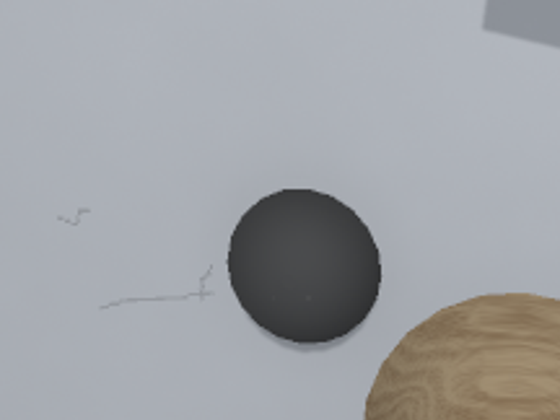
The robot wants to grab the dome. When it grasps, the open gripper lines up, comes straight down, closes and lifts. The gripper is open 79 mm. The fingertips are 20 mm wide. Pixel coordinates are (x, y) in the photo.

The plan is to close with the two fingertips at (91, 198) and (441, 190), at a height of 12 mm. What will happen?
It slips out as the fingers close.
